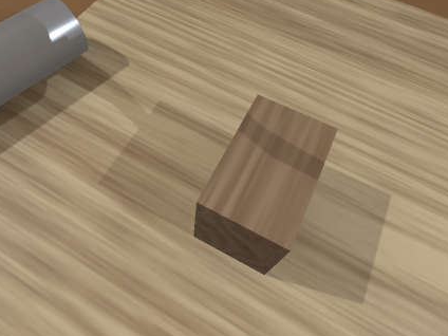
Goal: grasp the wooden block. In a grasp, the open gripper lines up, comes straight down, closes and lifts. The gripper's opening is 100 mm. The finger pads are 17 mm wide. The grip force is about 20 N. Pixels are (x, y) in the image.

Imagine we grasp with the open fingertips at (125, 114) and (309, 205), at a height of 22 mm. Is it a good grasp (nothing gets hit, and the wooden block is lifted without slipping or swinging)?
Yes.
